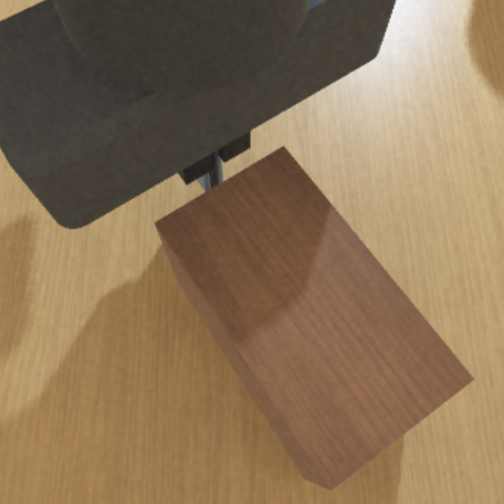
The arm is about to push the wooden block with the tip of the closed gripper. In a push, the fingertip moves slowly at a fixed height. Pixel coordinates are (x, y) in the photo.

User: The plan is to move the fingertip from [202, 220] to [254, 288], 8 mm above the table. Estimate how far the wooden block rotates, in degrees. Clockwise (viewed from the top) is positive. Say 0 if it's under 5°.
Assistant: 0
